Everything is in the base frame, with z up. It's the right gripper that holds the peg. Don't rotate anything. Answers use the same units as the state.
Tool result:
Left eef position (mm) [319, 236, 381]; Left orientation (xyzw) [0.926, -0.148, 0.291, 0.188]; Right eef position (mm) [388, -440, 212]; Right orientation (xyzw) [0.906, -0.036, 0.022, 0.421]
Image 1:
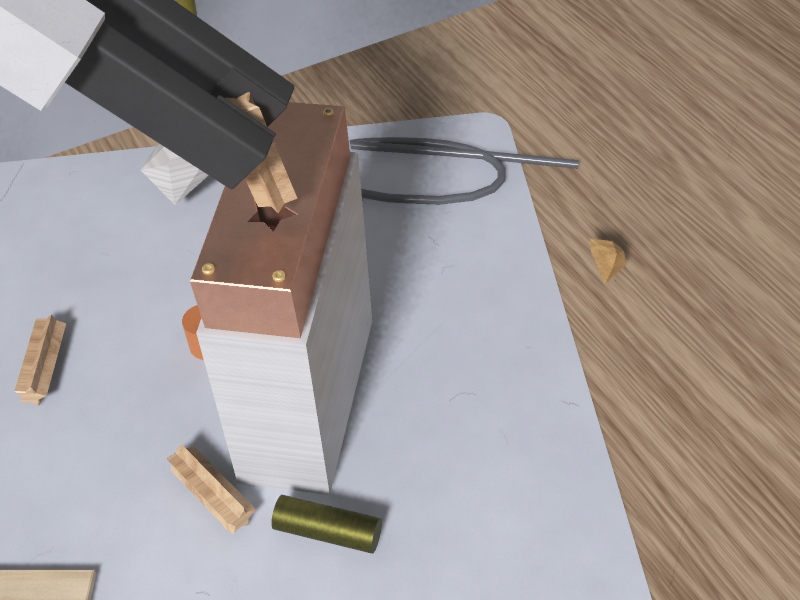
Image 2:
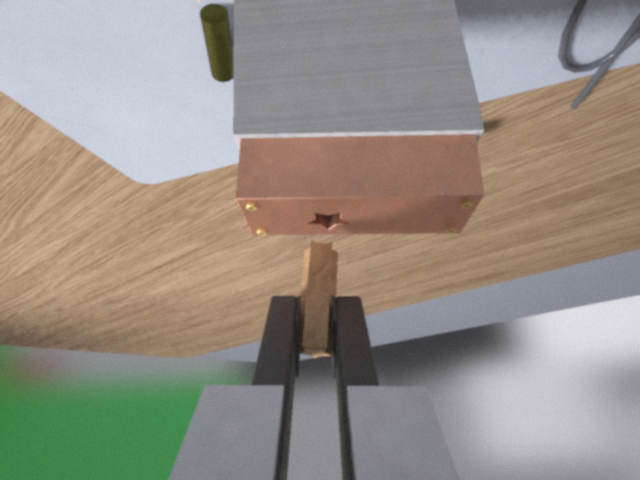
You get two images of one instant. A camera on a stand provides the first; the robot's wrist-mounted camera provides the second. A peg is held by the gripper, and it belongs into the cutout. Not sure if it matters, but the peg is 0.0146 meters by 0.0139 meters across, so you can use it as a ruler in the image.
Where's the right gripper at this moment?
[388, -440, 212]

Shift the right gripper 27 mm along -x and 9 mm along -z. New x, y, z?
[361, -440, 203]
